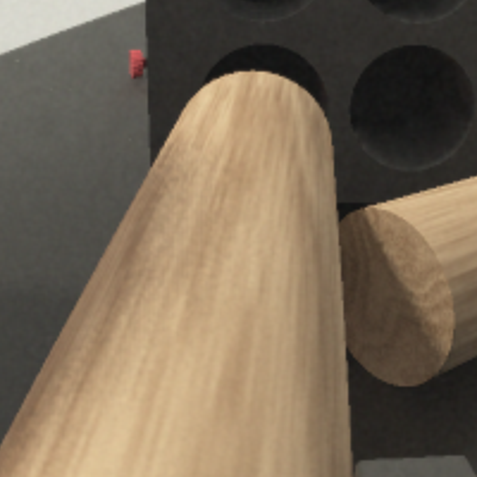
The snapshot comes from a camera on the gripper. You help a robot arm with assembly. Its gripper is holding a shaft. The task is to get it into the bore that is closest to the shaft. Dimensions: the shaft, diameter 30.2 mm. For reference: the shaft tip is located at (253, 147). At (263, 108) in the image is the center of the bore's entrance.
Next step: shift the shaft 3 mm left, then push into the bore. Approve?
Not yet. That move goes the wrong way. Tilt the shaft's back end 4 deg right and 3 deg up in the image, pivoting on its tip. Move the shaft 3 mm right. Then slide it straight in.
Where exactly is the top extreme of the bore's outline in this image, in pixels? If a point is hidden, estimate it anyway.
(263, 43)
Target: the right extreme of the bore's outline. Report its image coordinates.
(328, 109)
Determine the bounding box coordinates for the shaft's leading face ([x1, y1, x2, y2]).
[175, 71, 331, 219]
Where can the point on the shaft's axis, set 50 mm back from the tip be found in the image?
(226, 266)
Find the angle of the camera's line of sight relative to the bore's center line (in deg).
13 deg
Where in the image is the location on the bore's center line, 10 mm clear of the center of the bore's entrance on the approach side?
(263, 118)
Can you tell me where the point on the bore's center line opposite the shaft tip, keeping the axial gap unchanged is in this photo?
(266, 147)
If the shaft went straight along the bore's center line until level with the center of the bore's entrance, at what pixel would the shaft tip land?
(252, 108)
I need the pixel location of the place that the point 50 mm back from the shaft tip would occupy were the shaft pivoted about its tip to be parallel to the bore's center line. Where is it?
(255, 248)
